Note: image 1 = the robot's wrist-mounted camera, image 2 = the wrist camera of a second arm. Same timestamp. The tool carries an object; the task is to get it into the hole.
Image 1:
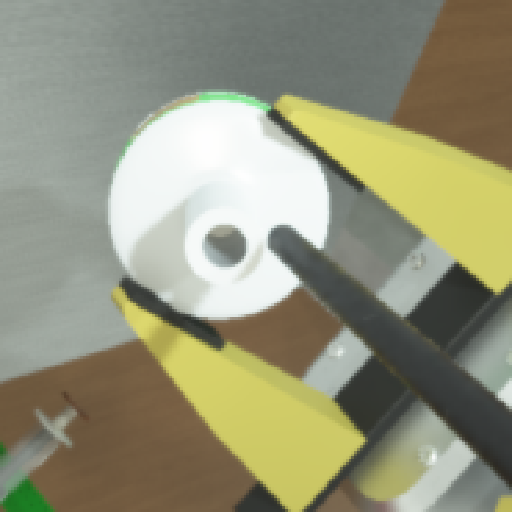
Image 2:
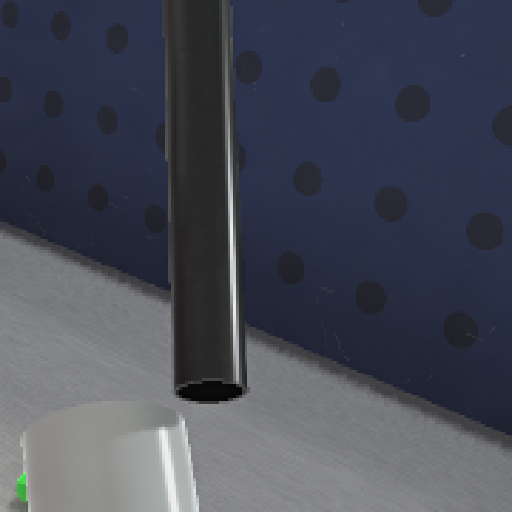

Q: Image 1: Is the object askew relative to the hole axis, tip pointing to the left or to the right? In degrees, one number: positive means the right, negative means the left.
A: -8
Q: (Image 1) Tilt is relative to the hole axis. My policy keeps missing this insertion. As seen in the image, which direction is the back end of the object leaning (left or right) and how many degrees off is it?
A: Right, 8 degrees
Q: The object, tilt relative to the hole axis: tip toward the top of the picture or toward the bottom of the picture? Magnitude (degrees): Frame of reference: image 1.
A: 0 degrees
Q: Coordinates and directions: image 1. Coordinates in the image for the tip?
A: (283, 240)
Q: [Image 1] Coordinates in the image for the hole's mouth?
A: (225, 246)
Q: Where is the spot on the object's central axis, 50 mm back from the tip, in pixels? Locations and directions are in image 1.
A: (355, 306)
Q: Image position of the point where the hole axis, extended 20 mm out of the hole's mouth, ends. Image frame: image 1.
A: (229, 271)
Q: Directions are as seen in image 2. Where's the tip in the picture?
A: (210, 392)
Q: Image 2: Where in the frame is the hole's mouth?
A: (102, 433)
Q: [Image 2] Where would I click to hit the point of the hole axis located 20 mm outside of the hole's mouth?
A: (77, 253)
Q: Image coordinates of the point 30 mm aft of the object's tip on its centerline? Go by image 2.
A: (200, 103)
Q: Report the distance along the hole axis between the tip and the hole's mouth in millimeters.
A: 1 mm
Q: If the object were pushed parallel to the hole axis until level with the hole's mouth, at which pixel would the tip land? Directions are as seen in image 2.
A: (211, 398)
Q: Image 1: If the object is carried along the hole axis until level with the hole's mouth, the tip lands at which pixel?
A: (282, 239)
